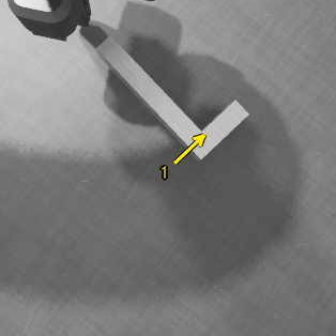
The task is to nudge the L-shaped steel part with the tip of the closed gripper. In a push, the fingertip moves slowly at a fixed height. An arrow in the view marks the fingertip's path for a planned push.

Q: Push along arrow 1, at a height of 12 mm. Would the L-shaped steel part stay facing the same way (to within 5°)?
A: No
